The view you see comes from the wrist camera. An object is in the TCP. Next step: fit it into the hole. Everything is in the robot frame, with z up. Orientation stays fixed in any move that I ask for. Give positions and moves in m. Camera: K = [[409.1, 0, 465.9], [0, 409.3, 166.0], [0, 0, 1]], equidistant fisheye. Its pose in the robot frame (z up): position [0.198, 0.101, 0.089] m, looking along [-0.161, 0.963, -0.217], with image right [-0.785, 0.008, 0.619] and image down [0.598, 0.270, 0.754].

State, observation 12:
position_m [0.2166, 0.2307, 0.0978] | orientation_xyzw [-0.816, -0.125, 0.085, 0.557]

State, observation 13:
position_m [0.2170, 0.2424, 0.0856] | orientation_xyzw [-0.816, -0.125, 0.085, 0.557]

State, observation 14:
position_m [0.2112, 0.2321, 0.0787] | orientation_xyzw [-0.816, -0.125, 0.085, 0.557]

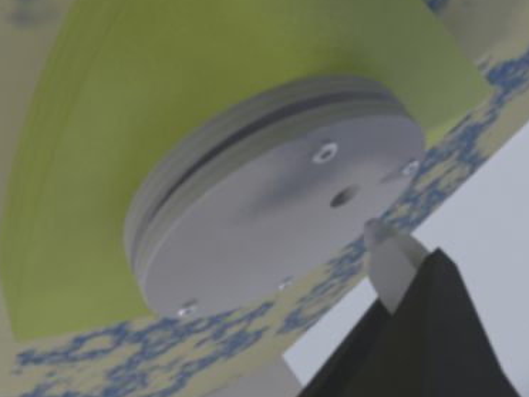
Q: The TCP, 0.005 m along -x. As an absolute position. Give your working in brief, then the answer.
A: Now at [0.2112, 0.2321, 0.0787]
Move by [-0.0050, 0.0000, 0.0000]
x: 0.2112 - 0.0050 = 0.2062
y: 0.2321 + 0.0000 = 0.2321
z: 0.0787 + 0.0000 = 0.0787
Answer: [0.2062, 0.2321, 0.0787]
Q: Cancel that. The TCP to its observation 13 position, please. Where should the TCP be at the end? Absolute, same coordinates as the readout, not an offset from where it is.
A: [0.2170, 0.2424, 0.0856]
